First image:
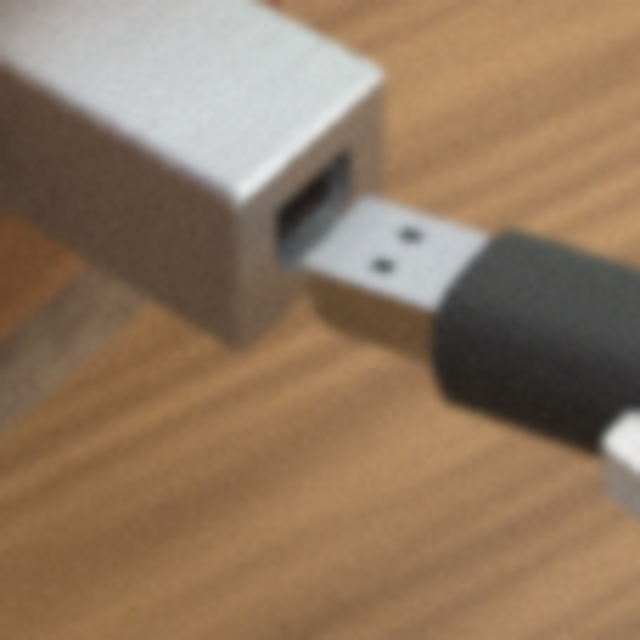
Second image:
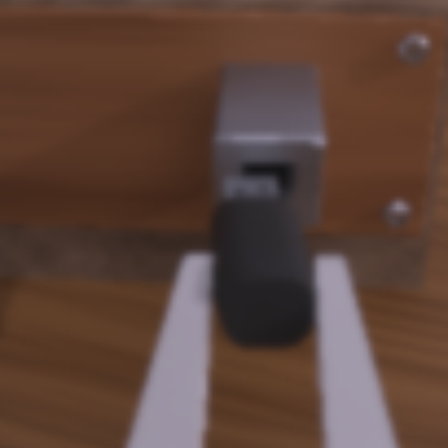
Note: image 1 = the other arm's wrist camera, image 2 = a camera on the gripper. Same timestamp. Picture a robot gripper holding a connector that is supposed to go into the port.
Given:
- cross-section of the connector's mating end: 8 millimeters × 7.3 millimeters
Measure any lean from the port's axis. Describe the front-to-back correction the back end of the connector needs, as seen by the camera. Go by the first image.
Leaning away from the camera
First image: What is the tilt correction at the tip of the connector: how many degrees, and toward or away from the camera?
6.5° toward the camera
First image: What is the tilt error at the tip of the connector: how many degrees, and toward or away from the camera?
6.5° away from the camera
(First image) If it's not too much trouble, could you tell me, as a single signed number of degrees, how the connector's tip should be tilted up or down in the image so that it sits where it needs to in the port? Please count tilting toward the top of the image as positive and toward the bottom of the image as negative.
+10.0°
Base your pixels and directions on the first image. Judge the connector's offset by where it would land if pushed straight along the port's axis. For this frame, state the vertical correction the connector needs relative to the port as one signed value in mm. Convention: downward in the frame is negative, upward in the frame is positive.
+2.3 mm
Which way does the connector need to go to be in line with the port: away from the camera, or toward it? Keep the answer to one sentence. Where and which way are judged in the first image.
It needs to go away from the camera.
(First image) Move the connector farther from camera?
Yes
